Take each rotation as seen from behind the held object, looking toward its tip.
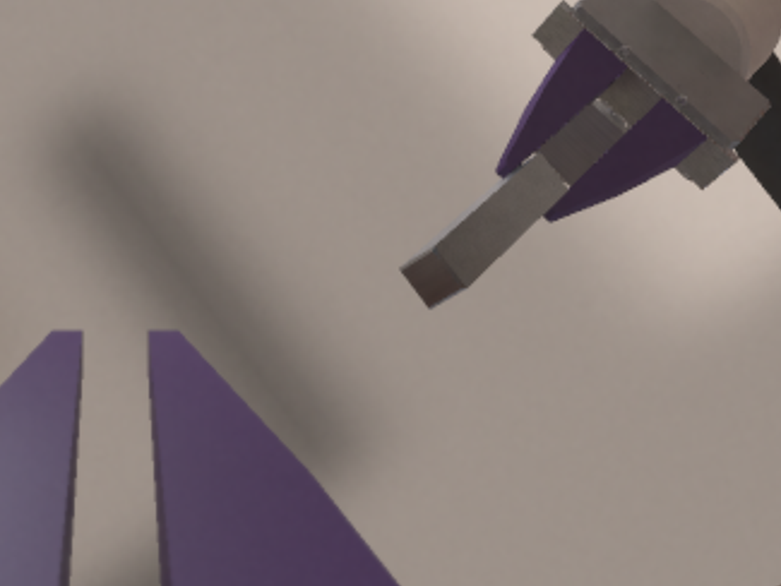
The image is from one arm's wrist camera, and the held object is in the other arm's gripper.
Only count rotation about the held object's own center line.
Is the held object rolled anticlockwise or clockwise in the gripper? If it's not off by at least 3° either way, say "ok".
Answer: Anticlockwise
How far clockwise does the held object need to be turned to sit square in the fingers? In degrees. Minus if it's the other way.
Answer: 11
